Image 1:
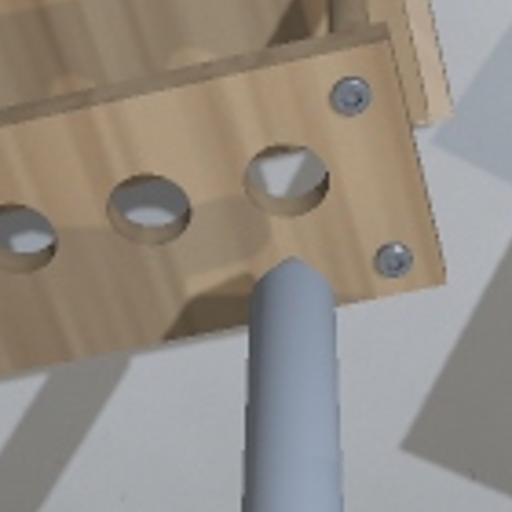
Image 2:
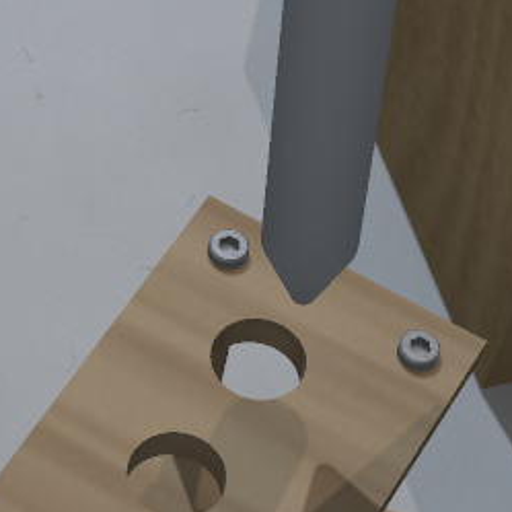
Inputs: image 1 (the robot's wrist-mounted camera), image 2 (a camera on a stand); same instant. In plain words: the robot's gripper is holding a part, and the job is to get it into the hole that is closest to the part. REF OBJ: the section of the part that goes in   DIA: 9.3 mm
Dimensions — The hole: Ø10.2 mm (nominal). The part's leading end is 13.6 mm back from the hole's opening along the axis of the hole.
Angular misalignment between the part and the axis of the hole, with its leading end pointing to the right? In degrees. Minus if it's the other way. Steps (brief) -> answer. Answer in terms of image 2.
Leading end at x=302, y=296
30 mm back along its center line: x=330, y=74
If it were straight, that would be at x=358, y=95
The difference has a component of 32.3 px to the left
At about 11.67 px/mm, that's 32.3 / 11.67 = 2.8 mm
Its back end leans asin(2.8 / 30) = 5° that way, so its leading end points to the right
=> 5
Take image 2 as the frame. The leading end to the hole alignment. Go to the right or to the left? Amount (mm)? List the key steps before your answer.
Leading end at x=302, y=296, hole at x=258, y=358
Gap along the axis ≈ 13.6 mm
Pushed straight in, it lands at x=282, y=370
Its miss has a component of 26.1 px to the right
Scale that way ≈ 9.59 px/mm
Offset = 26.1 / 9.59 = 2.7 mm
=> 2.7 mm left
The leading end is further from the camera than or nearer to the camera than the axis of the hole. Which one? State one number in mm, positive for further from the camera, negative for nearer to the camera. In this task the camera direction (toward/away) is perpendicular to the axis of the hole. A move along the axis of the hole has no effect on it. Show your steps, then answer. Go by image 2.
Image 2: leading end at x=302, y=296, hole at x=258, y=358
Image 1: leading end at x=292, y=265, hole at x=286, y=181
Let g be the gap along the axis, d the offset away from image 2's camera, and s the offset to the right in image 2
s ≈ 2.7 mm
In image 2 it looks 7.0 mm out along the axis: 0.56 g + 0.83 d - 0.01 s = 7.0
In image 1 it looks 9.5 mm out along the axis: 0.53 g - 0.45 d + 0.72 s = 9.5
Solving: g = 13.6 mm, d = -0.7 mm
=> -0.7
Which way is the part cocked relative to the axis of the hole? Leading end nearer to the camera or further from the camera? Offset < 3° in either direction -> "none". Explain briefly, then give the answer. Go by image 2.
If it were straight, the part would be seen about 36° from end-on
It's seen about 40° from end-on
Its back end leans 40 - 36 = 4° further from the camera, so its leading end points nearer to the camera
=> nearer
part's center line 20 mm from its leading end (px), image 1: x=292, y=356
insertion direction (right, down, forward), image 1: [0.00, -0.64, 0.77]
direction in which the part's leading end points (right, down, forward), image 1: [0.00, -0.55, 0.83]
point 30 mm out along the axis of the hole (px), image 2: x=303, y=180
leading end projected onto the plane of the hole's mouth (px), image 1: x=292, y=200
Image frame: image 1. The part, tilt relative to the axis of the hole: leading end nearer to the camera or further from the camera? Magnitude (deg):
6° further
